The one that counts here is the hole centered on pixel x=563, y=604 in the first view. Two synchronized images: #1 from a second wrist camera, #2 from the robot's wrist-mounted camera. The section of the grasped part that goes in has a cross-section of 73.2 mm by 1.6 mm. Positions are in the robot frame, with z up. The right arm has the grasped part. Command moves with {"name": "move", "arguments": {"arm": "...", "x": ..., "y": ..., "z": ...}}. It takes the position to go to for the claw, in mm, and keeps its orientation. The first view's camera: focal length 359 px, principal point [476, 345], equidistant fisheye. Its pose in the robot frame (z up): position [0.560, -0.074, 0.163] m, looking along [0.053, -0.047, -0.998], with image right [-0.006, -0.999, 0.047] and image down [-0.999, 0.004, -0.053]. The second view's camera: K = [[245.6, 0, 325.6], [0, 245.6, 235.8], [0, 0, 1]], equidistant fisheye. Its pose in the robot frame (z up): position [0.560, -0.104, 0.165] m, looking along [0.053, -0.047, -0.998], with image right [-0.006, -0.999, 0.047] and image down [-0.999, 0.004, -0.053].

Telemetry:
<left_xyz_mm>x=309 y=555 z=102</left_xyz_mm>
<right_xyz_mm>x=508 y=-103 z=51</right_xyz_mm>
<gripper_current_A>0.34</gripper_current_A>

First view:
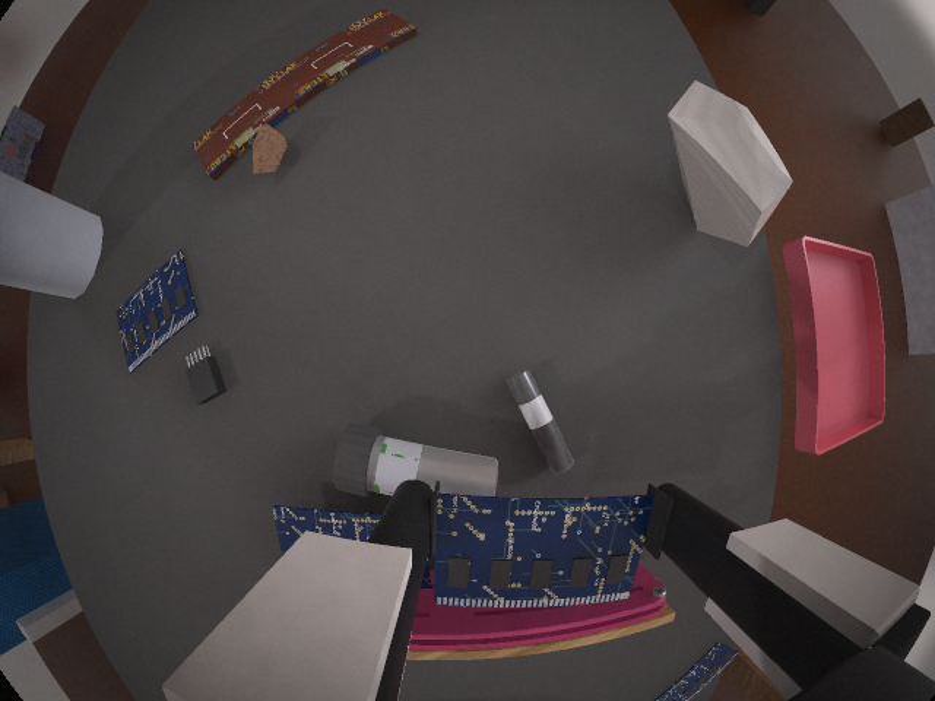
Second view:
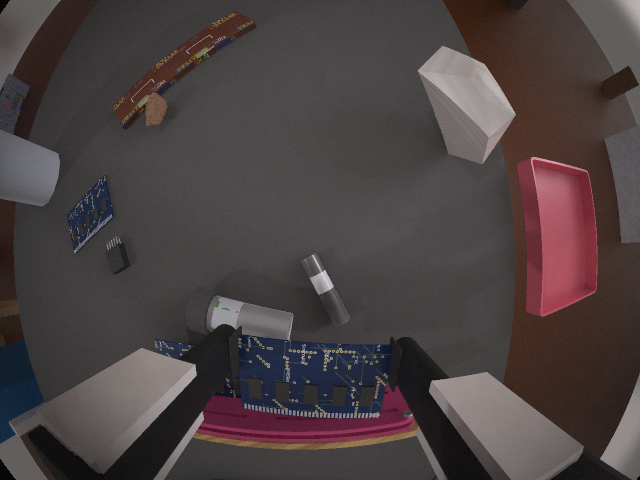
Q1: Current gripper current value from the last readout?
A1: 0.34 A
